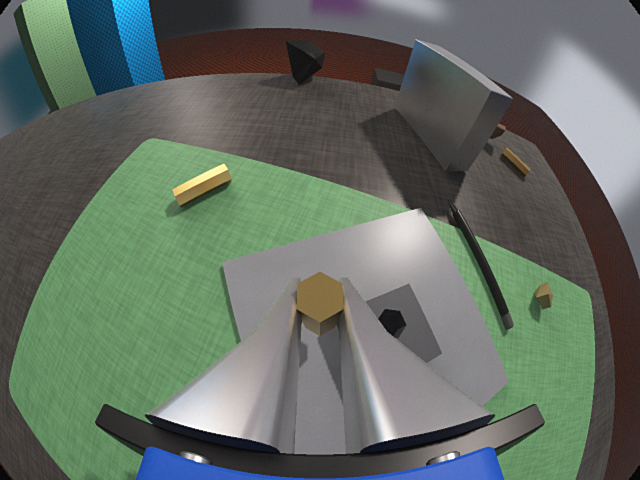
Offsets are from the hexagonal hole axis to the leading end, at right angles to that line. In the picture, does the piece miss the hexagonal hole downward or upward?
It misses upward in the picture.

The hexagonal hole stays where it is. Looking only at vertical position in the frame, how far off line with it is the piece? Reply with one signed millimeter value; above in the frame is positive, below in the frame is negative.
+1.8 mm

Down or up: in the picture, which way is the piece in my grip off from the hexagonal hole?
up

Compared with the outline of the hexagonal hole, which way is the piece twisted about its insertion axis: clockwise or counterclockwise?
It's twisted clockwise.

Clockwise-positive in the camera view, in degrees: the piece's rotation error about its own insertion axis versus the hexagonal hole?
20.5°

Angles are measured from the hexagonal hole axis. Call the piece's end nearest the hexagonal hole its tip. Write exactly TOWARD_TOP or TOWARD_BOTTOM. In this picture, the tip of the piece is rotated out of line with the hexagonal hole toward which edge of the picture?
TOWARD_TOP

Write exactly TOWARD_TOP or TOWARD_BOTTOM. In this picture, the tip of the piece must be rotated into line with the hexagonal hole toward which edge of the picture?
TOWARD_BOTTOM

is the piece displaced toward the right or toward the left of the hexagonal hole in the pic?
toward the left

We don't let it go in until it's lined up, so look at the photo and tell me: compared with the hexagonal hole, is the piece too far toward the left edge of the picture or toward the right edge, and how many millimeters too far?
Toward the left edge, 33.8 mm

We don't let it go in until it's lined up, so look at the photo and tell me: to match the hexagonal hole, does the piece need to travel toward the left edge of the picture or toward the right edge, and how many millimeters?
Toward the right edge, 33.8 mm

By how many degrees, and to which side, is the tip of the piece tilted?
5.4° to the right

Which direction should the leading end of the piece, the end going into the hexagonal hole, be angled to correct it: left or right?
left

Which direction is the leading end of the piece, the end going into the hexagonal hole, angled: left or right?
right
